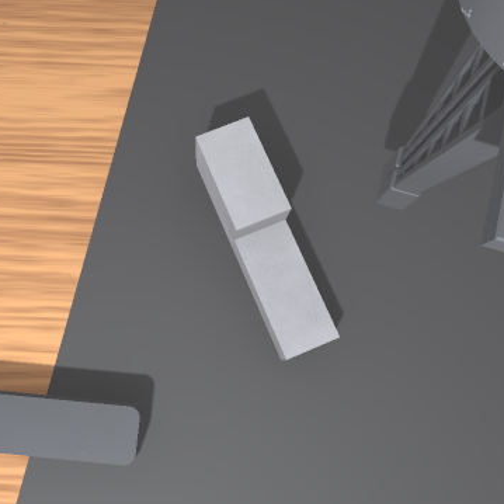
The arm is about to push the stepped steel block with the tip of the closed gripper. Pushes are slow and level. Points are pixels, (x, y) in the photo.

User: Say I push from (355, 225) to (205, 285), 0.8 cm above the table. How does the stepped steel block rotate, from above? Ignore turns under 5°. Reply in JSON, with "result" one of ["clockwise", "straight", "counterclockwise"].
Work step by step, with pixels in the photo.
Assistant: In the photo, it goes mostly left.
The center of mass is at (256, 224).
The push's line passes below the center of mass.
Pushing left, below the center of mass, turns it clockwise.
Answer: {"result": "clockwise"}
